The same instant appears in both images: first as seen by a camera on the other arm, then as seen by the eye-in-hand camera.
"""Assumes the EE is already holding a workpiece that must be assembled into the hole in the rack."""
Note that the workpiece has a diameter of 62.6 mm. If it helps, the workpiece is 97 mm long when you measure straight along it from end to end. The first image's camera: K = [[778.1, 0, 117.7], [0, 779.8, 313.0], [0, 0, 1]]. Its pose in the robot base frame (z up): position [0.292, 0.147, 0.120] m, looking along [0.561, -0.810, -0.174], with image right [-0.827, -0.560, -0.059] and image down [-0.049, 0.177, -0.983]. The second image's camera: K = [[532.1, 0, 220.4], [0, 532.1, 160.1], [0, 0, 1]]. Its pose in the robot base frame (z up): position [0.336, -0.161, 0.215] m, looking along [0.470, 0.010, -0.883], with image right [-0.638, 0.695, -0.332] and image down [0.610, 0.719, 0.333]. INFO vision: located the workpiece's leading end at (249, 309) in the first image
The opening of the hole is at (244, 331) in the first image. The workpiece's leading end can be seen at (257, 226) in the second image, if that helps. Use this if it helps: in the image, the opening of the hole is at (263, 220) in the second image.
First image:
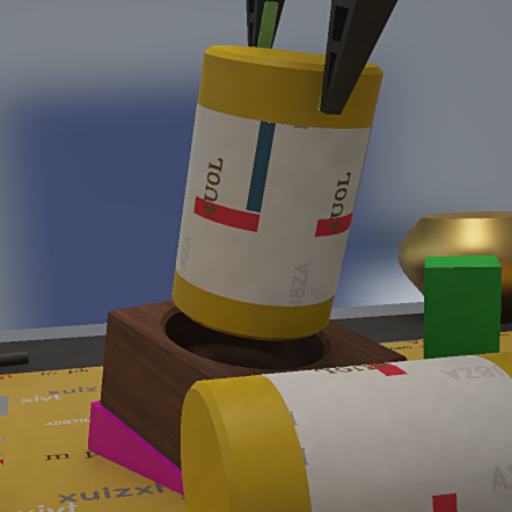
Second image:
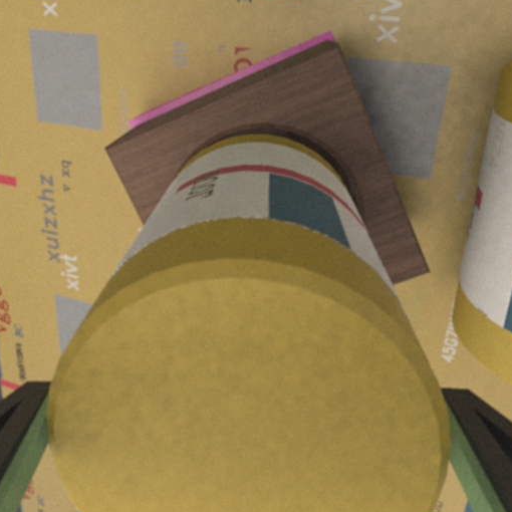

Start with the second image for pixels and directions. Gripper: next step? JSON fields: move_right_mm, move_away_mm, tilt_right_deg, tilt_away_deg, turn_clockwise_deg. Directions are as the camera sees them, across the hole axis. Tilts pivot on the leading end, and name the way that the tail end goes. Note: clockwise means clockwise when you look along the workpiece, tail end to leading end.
{"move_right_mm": 1.9, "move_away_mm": 1.0, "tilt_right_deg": -1, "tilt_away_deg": 1, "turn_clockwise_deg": 0}
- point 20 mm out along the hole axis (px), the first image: (252, 284)
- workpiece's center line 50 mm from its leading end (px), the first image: (270, 186)
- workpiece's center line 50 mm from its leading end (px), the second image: (251, 302)
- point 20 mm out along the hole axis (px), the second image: (261, 243)
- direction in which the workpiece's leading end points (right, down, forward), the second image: [0.09, -0.24, 0.97]
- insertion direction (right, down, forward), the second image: [0.11, -0.25, 0.96]
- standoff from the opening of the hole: 0.0089 m
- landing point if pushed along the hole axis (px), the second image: (258, 217)
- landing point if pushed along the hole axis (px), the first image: (245, 329)
